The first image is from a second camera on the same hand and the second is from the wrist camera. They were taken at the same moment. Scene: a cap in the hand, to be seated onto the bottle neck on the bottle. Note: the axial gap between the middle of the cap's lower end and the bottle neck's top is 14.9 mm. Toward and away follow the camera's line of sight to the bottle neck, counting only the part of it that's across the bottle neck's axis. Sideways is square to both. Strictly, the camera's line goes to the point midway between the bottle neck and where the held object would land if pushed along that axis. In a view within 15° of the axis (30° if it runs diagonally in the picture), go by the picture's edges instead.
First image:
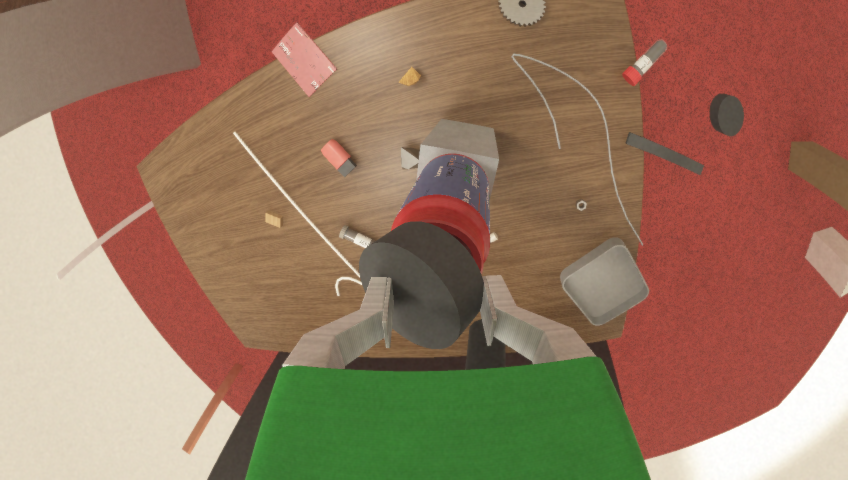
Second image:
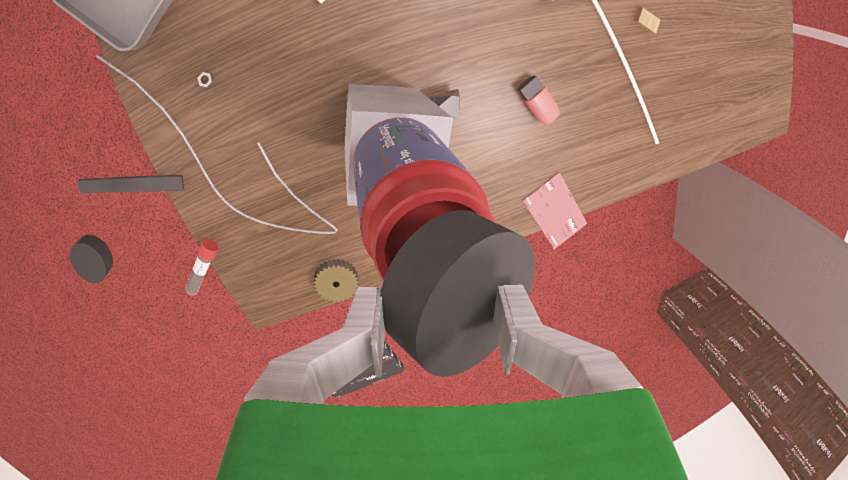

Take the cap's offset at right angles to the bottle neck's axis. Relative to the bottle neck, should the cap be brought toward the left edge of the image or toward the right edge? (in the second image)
It should be brought toward the right edge.
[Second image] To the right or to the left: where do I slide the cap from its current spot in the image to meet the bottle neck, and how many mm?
To the right, 2.9 mm
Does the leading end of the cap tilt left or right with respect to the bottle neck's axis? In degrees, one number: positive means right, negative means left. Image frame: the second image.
-25
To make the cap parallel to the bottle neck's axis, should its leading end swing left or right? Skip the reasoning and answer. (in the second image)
Right
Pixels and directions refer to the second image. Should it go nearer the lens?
Yes
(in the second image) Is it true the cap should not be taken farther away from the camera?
Yes
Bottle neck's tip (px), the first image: (434, 264)
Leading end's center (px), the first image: (432, 275)
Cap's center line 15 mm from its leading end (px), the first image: (412, 293)
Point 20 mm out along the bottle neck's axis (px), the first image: (427, 289)
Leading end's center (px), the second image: (443, 281)
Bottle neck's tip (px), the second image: (437, 249)
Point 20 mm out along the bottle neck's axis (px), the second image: (450, 279)
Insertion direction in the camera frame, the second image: [-0.20, -0.50, 0.84]
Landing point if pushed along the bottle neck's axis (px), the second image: (434, 259)
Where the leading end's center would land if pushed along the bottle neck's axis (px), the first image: (436, 257)
